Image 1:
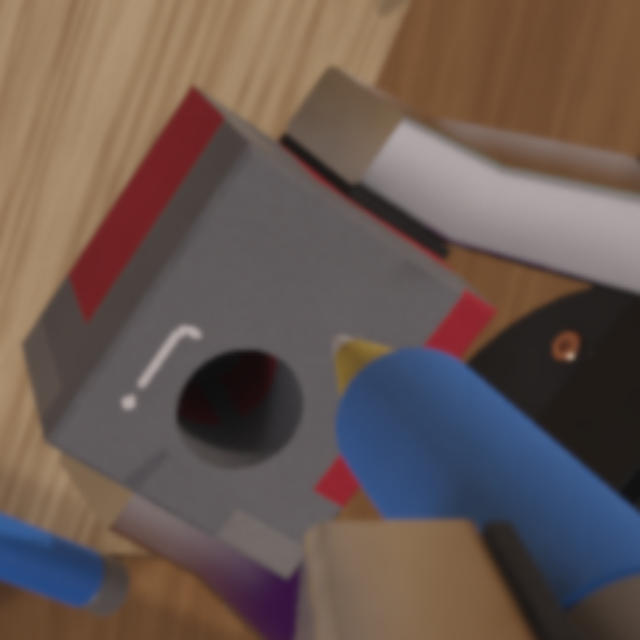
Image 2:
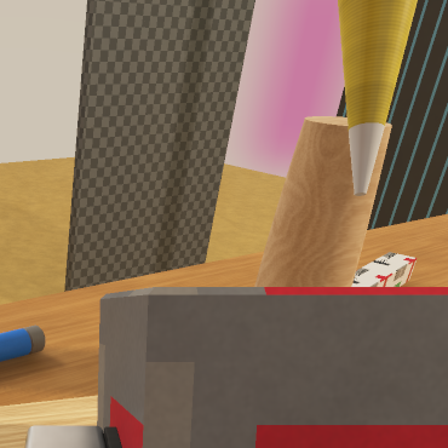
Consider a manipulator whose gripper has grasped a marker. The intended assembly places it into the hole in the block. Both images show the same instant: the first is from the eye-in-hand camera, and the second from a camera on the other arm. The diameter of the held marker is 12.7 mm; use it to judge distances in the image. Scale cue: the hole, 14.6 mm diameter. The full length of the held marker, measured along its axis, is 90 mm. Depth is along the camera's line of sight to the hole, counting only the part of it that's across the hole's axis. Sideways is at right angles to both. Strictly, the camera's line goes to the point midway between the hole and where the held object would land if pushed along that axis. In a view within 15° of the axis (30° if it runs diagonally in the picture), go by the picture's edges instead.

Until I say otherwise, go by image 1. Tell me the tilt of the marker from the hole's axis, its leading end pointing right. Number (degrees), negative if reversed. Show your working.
Leading end at (338, 341)
50 mm back along its center line: (476, 494)
If it were straight, that would be at (517, 567)
The difference has a component of 49.5 px left
At about 13.29 px/mm, that's 49.5 / 13.29 = 3.7 mm
Its tail end leans asin(3.7 / 50) = 4° that way, so its leading end points right
=> 4
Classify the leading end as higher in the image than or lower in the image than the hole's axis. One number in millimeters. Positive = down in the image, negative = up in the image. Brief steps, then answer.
Leading end at (338, 341), hole at (239, 410)
Gap along the axis ≈ 11.4 mm
Pushed straight in, it lands at (310, 306)
Its miss has a component of 101.6 px up in the image
Scale that way ≈ 8.54 px/mm
Offset = 101.6 / 8.54 = 11.9 mm
=> -11.9
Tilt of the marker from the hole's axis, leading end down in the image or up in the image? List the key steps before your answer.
Leading end at (338, 341)
50 mm back along its center line: (476, 494)
If it were straight, that would be at (517, 567)
The difference has a component of 73.2 px up in the image
At about 12.38 px/mm, that's 73.2 / 12.38 = 5.9 mm
Its tail end leans asin(5.9 / 50) = 7° that way, so its leading end points down in the image
=> Down
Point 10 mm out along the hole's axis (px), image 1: (259, 445)
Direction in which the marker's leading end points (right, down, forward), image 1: [-0.02, -0.36, 0.93]
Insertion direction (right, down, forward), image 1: [-0.10, -0.46, 0.88]
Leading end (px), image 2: (360, 194)
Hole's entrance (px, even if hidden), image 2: (239, 291)
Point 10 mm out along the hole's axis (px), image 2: (245, 205)
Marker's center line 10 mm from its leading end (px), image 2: (368, 108)
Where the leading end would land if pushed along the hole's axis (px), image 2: (351, 291)
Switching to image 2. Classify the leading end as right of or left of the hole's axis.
Right
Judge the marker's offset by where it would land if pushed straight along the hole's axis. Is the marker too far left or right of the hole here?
right
